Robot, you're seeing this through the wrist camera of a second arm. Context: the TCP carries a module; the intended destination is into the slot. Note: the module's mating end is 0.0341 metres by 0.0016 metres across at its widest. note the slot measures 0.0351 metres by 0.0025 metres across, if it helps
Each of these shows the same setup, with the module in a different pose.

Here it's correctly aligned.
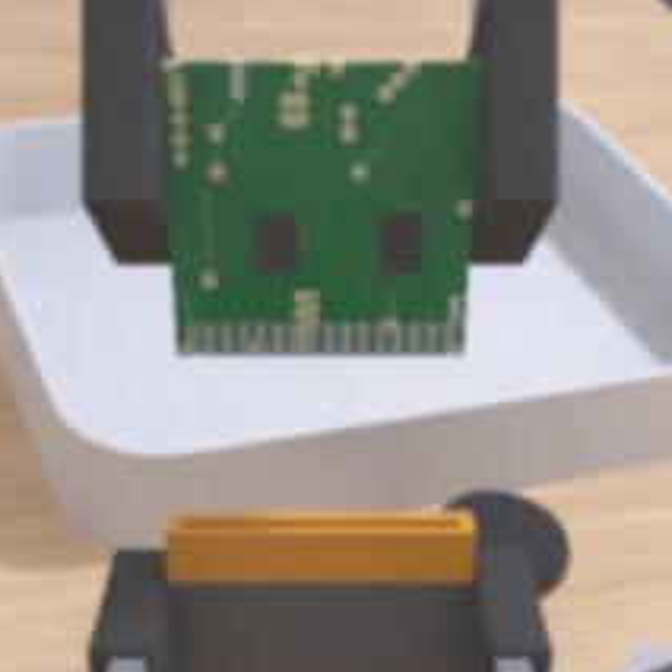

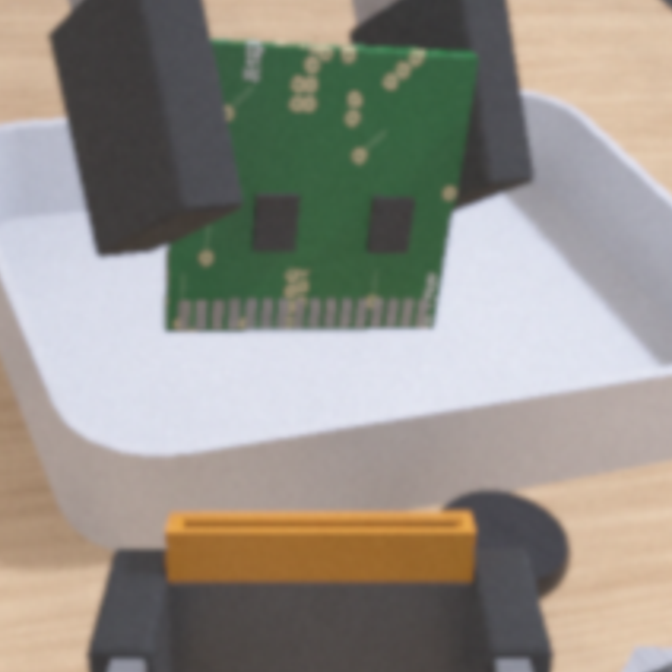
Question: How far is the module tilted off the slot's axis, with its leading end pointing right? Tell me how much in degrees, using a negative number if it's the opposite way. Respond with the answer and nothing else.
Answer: -6
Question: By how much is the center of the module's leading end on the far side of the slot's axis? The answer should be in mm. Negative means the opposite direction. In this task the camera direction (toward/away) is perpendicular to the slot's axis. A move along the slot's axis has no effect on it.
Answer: 5
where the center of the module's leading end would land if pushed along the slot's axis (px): [303, 505]

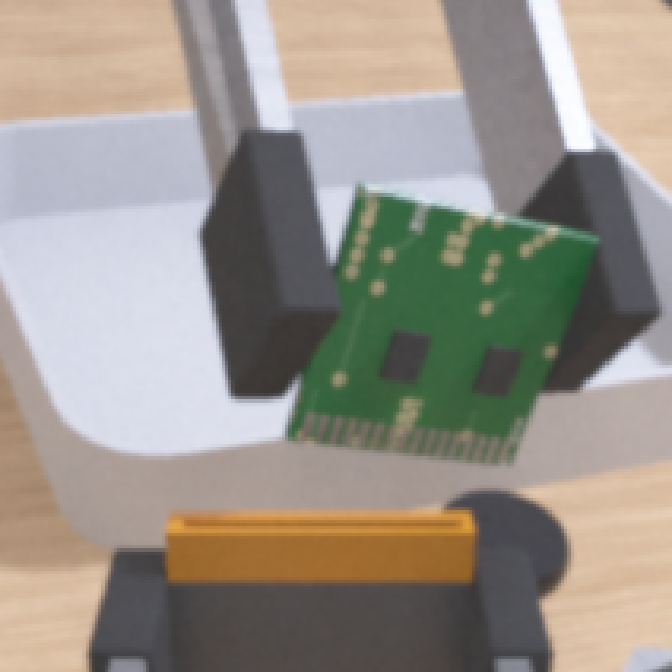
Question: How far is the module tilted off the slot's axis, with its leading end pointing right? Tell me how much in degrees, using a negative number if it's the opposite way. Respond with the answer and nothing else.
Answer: -16
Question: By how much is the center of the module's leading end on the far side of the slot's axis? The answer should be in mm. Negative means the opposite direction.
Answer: 10
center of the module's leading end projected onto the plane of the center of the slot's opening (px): [400, 492]

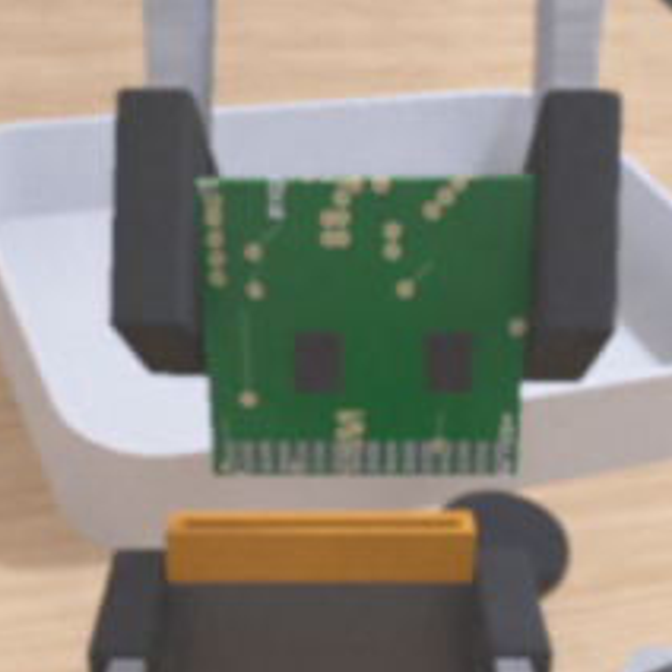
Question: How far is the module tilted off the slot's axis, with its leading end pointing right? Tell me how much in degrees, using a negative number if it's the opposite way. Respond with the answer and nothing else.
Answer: 1
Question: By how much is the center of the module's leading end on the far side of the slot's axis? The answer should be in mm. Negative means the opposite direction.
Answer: -14
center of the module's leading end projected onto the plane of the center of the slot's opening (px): [362, 569]

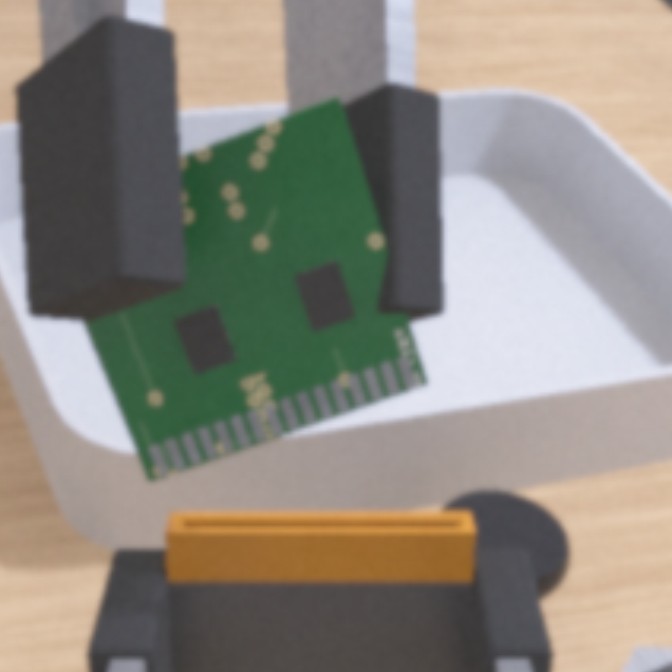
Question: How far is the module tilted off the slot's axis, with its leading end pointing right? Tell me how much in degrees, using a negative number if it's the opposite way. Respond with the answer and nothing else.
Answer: 19
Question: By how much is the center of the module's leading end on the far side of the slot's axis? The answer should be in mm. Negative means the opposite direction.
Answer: -9
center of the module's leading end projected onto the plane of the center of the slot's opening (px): [289, 552]

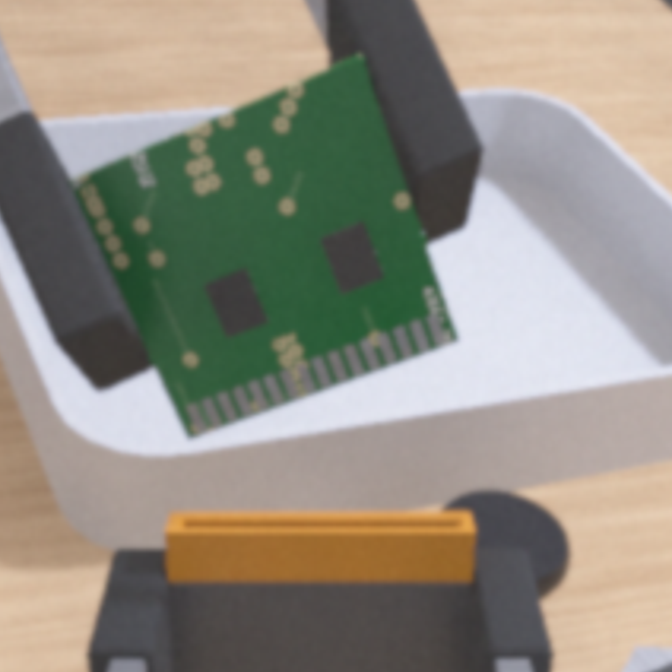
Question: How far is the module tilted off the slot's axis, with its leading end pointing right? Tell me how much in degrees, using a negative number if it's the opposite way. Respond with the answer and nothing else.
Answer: 22
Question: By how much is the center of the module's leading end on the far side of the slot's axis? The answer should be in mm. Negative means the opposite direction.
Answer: -4
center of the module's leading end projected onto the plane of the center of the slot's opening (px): [320, 534]

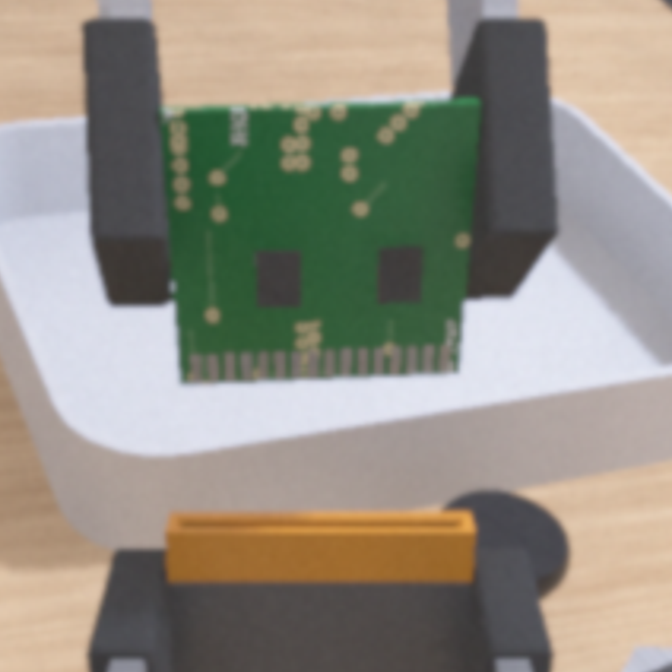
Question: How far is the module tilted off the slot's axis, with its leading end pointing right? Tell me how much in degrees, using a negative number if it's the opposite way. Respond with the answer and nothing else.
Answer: 0
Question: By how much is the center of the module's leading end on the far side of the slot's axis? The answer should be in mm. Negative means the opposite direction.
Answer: 2
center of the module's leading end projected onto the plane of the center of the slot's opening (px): [320, 513]
